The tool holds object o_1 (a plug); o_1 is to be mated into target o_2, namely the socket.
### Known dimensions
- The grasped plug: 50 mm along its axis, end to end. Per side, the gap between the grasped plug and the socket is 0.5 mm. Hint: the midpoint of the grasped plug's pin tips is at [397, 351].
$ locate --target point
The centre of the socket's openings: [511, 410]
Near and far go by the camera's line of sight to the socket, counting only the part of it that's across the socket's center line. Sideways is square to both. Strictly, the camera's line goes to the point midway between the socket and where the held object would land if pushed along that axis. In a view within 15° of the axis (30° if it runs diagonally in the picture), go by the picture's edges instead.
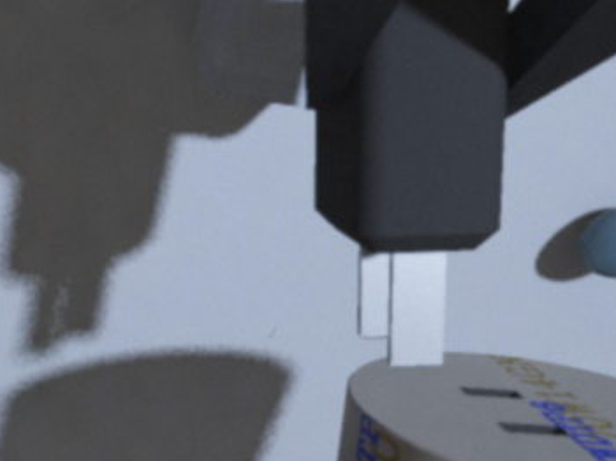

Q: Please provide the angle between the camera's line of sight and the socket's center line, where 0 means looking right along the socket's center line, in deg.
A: 72
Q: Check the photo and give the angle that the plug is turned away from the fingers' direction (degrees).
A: 59
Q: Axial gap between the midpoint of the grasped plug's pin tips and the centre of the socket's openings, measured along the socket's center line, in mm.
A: 7 mm
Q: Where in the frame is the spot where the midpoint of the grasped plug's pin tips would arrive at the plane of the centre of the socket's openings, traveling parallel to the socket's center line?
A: [390, 403]
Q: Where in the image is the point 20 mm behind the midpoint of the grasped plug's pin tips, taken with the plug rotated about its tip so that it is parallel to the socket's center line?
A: [419, 200]
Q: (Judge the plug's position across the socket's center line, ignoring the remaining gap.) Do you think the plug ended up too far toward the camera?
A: Yes
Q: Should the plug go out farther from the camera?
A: Yes
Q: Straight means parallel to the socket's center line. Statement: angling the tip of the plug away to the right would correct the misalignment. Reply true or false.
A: false
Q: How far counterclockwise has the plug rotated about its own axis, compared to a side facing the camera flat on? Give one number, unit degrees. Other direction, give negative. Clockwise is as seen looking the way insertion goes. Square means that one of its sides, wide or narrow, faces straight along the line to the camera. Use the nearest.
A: 19
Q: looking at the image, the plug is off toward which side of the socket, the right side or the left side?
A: the left side
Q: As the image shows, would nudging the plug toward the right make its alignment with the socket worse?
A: No
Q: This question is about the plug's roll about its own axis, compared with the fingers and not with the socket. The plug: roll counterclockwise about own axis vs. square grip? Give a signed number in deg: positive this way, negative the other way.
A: 0
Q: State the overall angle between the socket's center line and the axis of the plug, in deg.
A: 6
